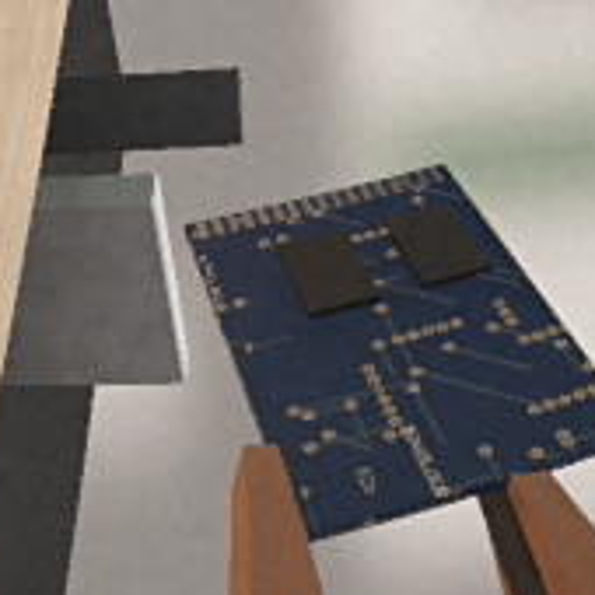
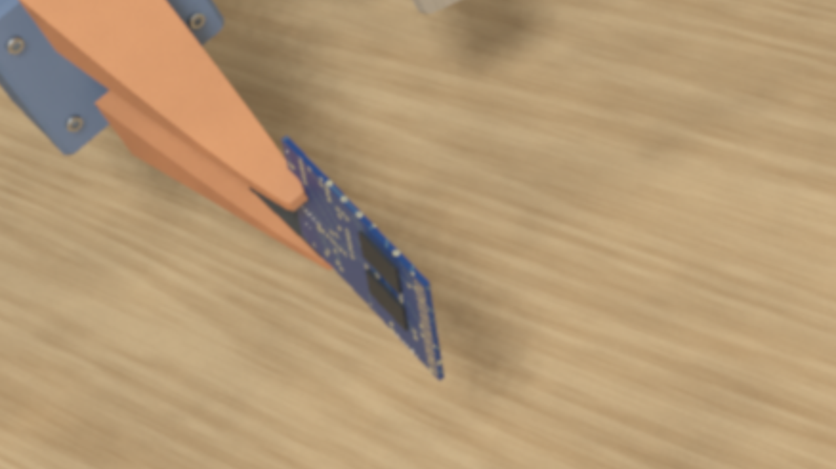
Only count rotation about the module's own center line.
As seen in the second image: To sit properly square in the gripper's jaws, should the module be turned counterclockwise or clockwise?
Counterclockwise
